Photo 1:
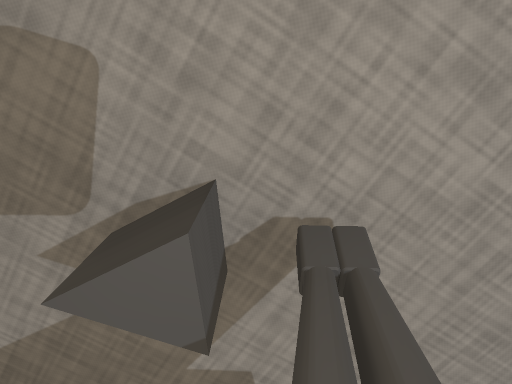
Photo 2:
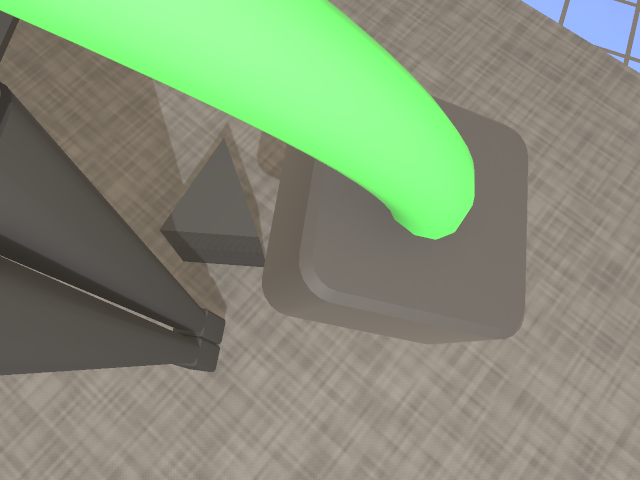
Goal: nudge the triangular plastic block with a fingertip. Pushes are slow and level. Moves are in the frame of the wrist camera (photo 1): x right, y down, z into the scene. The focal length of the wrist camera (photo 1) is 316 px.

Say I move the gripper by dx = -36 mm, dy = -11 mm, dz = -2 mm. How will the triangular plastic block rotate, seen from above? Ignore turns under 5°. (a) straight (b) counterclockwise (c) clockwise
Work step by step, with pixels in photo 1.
The push goes from [329, 239] to [200, 202].
In photo 1, it goes mostly left.
The center of mass is at [168, 258]. Projected to the push's height, it's at [176, 243].
The push's line passes above the center of mass.
Pushing left, above the center of mass, turns it counterclockwise.
Answer: b
